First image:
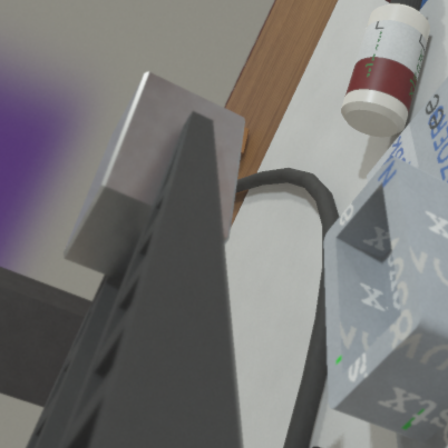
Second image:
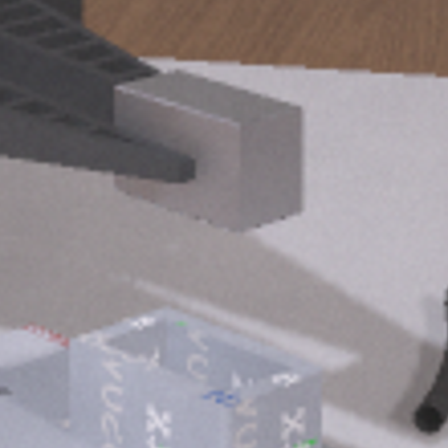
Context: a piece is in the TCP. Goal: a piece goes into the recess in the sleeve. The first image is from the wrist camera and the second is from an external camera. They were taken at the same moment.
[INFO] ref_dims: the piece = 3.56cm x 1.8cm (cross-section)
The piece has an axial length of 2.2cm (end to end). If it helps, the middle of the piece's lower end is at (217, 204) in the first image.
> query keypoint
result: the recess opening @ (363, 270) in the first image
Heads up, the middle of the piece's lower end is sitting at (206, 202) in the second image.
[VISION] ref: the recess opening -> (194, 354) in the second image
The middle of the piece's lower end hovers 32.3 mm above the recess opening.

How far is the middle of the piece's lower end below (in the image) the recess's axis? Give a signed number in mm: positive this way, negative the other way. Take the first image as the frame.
-0.3
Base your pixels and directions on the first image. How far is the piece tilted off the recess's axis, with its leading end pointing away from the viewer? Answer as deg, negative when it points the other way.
0
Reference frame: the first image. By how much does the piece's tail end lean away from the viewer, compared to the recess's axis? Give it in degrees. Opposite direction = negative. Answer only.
0
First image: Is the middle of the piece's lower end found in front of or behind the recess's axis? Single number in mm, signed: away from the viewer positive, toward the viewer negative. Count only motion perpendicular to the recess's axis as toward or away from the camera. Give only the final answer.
2.2
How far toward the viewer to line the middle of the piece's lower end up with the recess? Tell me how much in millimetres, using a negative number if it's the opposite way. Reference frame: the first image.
2.2
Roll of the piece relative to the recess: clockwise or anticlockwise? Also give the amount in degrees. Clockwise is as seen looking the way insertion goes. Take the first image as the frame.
0°
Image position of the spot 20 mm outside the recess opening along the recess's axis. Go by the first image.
(276, 232)
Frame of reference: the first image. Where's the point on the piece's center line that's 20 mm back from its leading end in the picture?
(118, 161)
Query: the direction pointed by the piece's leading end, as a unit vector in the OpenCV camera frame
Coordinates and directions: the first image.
[0.86, 0.43, 0.27]
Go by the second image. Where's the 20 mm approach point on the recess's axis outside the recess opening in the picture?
(195, 260)
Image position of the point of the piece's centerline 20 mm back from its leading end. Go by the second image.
(207, 106)
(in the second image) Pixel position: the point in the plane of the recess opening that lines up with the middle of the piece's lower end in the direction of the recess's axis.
(205, 355)
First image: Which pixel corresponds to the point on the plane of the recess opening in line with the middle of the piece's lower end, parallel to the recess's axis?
(360, 267)
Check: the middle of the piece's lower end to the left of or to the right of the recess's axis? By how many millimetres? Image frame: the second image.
Right, 2.2 mm
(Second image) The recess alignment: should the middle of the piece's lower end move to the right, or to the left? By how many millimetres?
Left, 2.2 mm
